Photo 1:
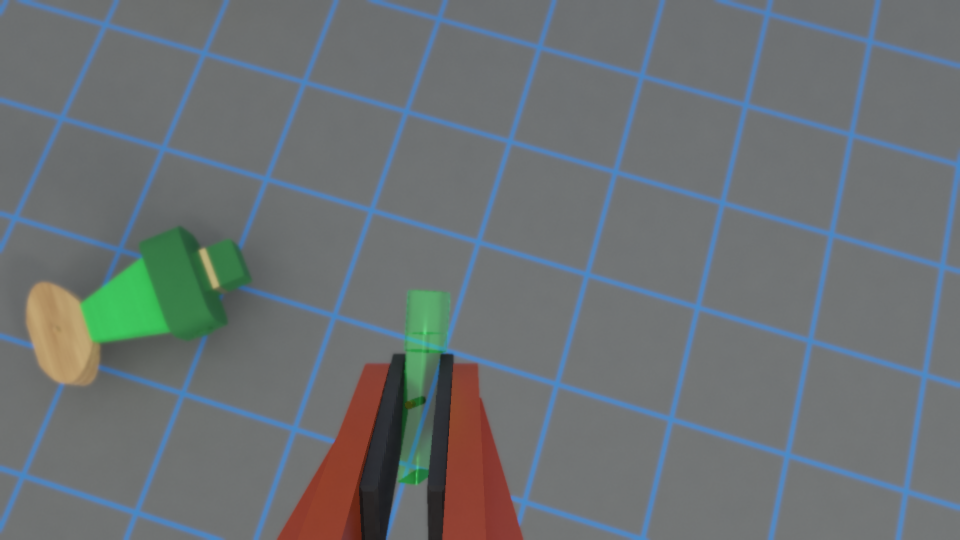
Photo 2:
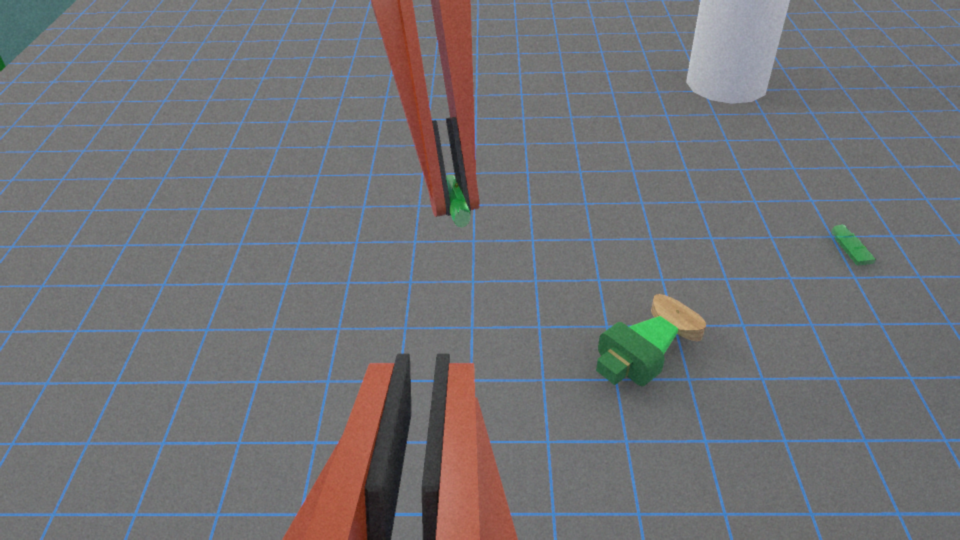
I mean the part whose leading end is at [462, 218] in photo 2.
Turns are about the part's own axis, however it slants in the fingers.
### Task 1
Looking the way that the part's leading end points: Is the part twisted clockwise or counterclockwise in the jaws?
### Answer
counterclockwise
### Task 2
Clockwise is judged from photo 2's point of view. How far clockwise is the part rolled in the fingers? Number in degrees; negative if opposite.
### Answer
14.1
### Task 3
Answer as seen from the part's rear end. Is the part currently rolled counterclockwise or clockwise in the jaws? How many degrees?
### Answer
counterclockwise, 14.1 degrees
